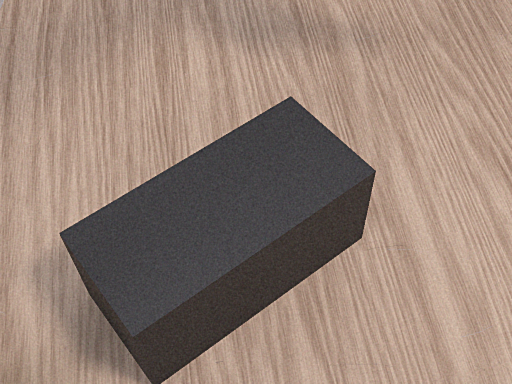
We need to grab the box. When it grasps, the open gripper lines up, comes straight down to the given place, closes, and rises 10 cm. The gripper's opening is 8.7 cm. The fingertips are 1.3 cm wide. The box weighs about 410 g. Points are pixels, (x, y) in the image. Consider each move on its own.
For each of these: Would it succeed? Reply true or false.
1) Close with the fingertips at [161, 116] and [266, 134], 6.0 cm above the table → false
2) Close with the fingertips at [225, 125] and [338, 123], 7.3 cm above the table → false
